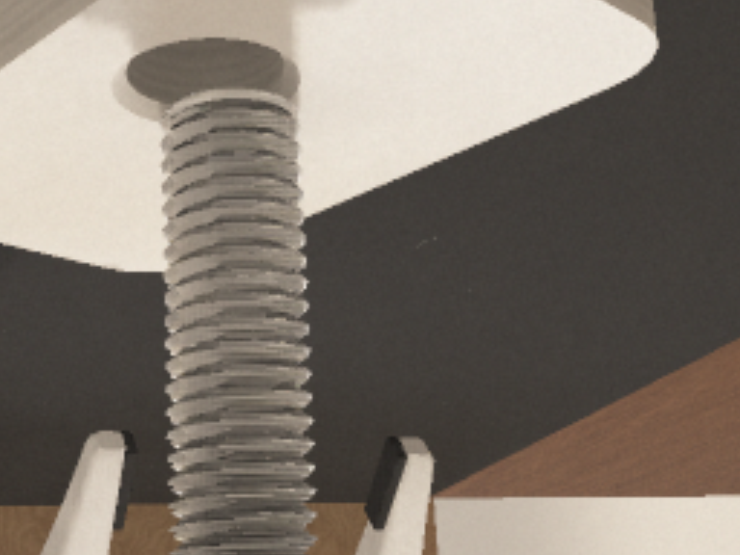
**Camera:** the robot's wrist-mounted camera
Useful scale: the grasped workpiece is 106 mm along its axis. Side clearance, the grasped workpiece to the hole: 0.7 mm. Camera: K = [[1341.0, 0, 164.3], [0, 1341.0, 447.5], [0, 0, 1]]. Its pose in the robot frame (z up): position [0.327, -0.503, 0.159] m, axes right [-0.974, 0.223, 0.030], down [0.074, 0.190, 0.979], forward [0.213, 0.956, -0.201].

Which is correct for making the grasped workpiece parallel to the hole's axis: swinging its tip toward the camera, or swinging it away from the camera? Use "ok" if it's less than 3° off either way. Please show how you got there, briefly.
If it were straight, the grasped workpiece would be seen about 65° from end-on
It's seen about 65° from end-on
Its back end leans 65 - 65 = 0°
Answer: ok
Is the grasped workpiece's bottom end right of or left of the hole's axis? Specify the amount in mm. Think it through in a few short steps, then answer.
Tip at (229, 116), hole at (205, 85)
Gap along the axis ≈ 0.3 mm
Pushed straight in, it lands at (229, 114)
Its miss has a component of 22.8 px right
Scale that way ≈ 7.27 px/mm
Offset = 22.8 / 7.27 = 3.1 mm
Answer: right, 3.1 mm
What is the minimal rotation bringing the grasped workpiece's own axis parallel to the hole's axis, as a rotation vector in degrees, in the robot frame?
[1, -1, 0]
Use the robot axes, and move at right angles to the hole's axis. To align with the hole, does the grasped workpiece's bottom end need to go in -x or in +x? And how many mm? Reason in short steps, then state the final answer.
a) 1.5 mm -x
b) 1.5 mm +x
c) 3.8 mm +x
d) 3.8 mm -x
Move right ≈ -3.1 mm, along [-0.99, 0.17, 0.00]
Move away from the camera ≈ -9.1 mm, along [0.17, 0.99, 0.00]
x: -3.1 × -0.99 + -9.1 × 0.17 = 1.5 mm
Answer: b
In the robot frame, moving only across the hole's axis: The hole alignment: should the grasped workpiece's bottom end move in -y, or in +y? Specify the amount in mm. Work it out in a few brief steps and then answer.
Move right ≈ -3.1 mm, along [-0.99, 0.17, 0.00]
Move away from the camera ≈ -9.1 mm, along [0.17, 0.99, 0.00]
y: -3.1 × 0.17 + -9.1 × 0.99 = -9.5 mm
Answer: -y, 9.5 mm
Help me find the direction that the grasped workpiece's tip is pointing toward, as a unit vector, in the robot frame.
[-0.01, -0.01, -1.00]
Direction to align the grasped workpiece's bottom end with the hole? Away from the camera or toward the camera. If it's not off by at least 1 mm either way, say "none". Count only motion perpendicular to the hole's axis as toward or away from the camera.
toward
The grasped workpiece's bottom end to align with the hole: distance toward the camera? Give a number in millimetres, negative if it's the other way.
9.1
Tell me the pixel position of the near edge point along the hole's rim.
(203, 46)
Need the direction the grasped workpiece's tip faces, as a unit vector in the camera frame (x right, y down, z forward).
[-0.02, -0.98, 0.19]
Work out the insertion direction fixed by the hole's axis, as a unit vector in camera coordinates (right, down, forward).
[-0.03, -0.98, 0.20]
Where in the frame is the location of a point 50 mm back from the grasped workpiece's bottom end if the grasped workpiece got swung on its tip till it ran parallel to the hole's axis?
(244, 464)
